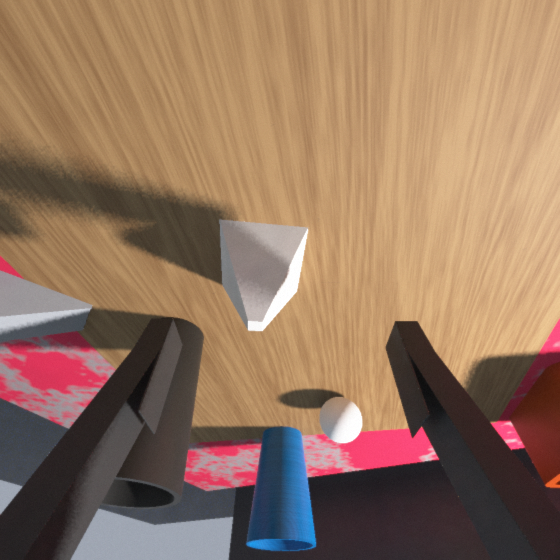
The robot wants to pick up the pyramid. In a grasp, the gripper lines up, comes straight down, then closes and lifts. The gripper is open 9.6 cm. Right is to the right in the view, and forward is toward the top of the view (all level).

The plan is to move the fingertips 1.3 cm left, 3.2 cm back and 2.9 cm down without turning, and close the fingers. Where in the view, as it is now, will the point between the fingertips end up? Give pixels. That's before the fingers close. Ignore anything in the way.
(261, 328)

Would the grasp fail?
Yes.

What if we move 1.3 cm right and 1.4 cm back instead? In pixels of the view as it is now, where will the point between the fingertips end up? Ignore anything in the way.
(310, 352)

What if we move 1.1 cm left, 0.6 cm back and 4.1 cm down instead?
(264, 282)

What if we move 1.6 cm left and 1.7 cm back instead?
(250, 355)
